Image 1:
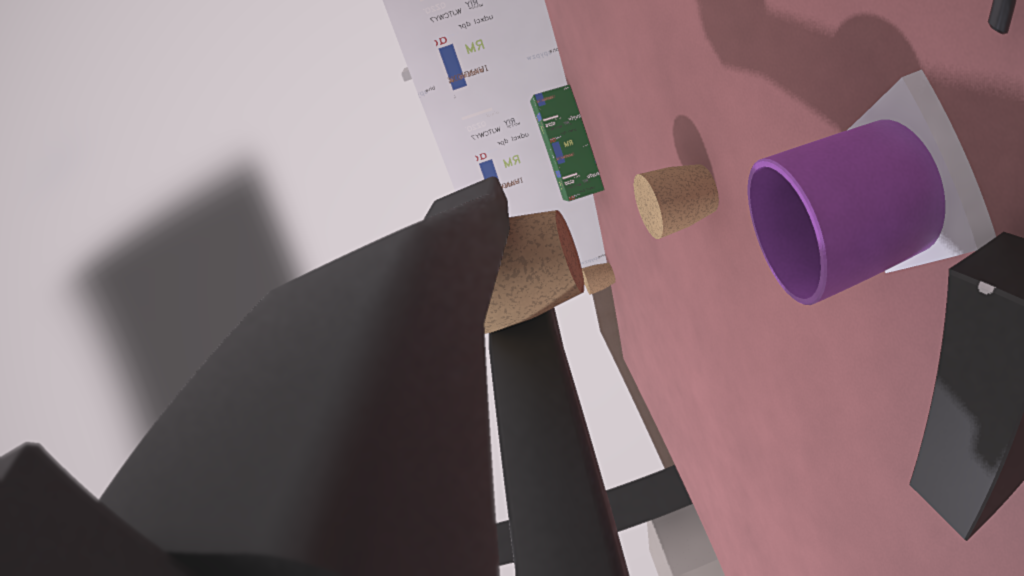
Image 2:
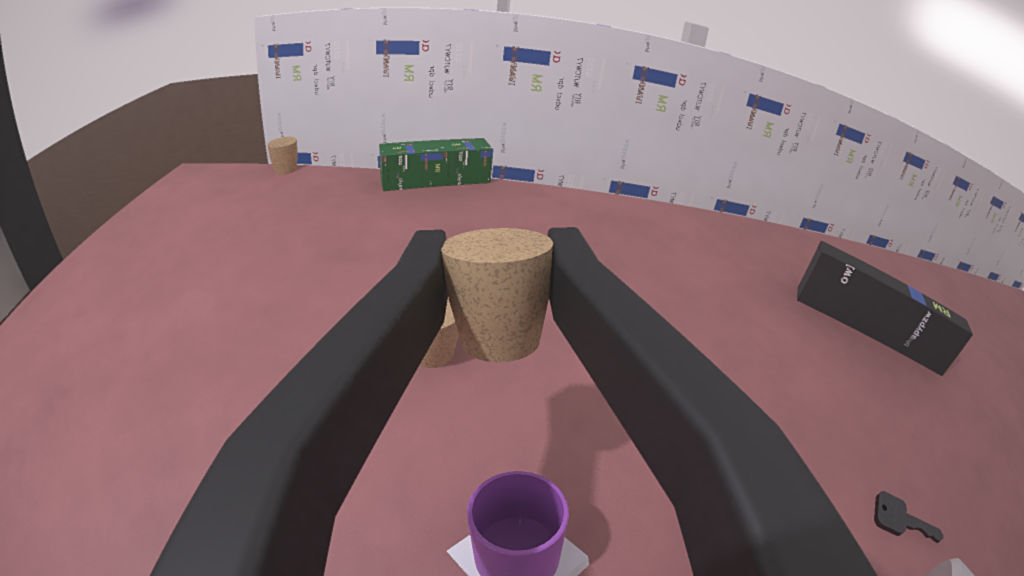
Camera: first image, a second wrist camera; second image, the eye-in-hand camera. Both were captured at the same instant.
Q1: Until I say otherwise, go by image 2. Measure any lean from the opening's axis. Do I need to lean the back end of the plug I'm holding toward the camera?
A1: Yes.

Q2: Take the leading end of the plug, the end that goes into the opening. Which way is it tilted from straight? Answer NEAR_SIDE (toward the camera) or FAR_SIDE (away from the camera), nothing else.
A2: NEAR_SIDE

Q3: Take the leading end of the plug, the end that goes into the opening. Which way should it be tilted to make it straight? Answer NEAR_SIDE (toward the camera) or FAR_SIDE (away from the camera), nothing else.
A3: FAR_SIDE

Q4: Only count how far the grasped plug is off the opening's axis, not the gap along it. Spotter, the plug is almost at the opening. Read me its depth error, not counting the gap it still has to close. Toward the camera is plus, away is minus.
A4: -29.3 mm

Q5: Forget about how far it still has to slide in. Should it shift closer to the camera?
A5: Yes

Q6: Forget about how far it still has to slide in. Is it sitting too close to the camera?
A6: No

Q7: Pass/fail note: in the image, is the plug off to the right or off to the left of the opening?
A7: Off to the left

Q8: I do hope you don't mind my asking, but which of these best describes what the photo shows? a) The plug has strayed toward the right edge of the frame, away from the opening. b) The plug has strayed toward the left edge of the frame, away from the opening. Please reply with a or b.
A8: b
